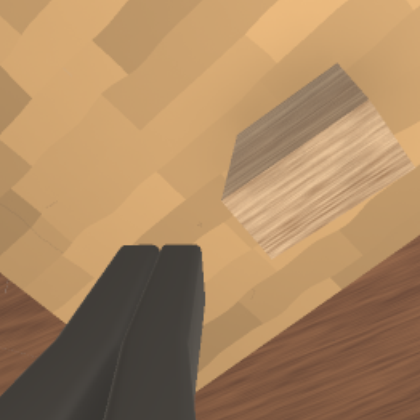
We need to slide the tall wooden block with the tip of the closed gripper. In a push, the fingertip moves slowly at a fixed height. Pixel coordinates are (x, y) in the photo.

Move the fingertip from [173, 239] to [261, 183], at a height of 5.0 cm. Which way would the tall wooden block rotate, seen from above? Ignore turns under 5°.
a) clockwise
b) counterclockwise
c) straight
c
